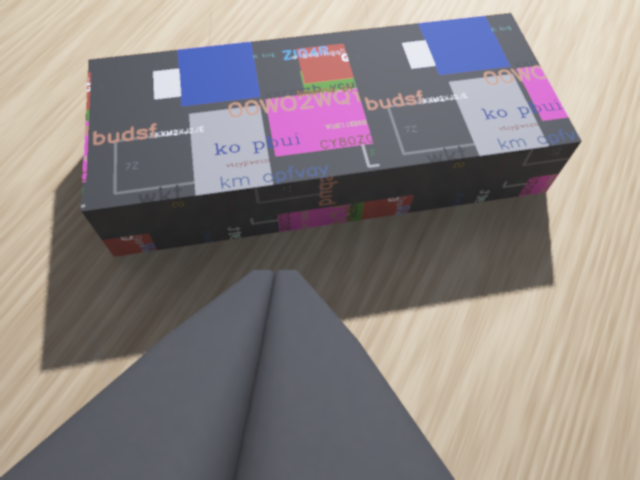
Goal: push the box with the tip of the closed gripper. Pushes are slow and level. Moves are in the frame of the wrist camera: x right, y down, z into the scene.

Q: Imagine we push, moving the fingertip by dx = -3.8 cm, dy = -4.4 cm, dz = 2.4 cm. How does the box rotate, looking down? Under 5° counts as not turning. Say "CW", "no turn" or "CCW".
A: CW

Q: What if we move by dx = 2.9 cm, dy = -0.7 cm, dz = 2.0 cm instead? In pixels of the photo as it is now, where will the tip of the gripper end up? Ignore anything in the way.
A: [369, 258]

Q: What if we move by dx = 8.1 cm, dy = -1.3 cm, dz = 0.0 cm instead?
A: [556, 237]
